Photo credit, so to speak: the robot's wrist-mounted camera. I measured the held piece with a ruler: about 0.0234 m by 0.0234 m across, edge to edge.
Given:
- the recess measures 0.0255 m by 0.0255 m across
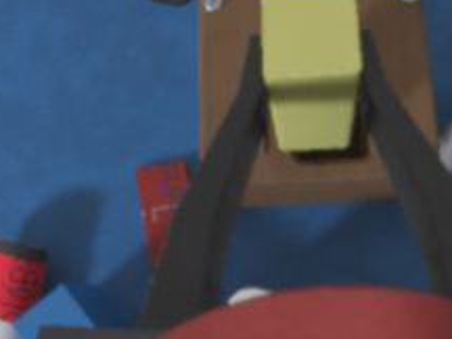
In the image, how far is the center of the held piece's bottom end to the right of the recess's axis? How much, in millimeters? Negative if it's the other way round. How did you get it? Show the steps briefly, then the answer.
Tip at (312, 115), recess at (332, 122)
Gap along the axis ≈ 7.3 mm
Pushed straight in, it lands at (312, 120)
Its miss has a component of 20.4 px to the left
Scale that way ≈ 2.89 px/mm
Offset = 20.4 / 2.89 = 7.1 mm
Answer: -7.1
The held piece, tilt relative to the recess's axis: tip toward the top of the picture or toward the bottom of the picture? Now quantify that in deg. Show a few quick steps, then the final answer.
Tip at (312, 115)
50 mm back along its center line: (311, 60)
If it were straight, that would be at (320, 68)
The difference has a component of 8.4 px toward the top of the picture
At about 3.53 px/mm, that's 8.4 / 3.53 = 2.4 mm
Its upper end leans asin(2.4 / 50) = 3° that way, so its tip points toward the bottom of the picture
Answer: down, 3°
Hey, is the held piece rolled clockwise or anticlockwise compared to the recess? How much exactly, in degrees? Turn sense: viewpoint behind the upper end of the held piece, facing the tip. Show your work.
Across its tip, its midline runs from (278, 117) to (347, 113)
Matched to the recess, that would run from (278, 117) to (347, 113)
So it's rolled about 0°
Answer: 0°
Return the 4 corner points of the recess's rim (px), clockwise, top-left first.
(293, 88), (366, 85), (371, 156), (297, 160)
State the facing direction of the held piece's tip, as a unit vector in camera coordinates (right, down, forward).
[0.04, 0.41, 0.91]
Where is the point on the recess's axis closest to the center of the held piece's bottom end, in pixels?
(334, 117)
